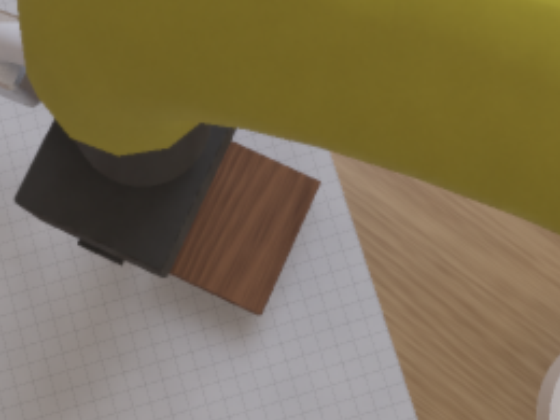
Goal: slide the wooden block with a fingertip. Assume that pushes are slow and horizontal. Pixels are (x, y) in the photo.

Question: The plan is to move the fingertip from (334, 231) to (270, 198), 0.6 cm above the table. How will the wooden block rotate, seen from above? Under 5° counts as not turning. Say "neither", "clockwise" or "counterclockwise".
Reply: counterclockwise
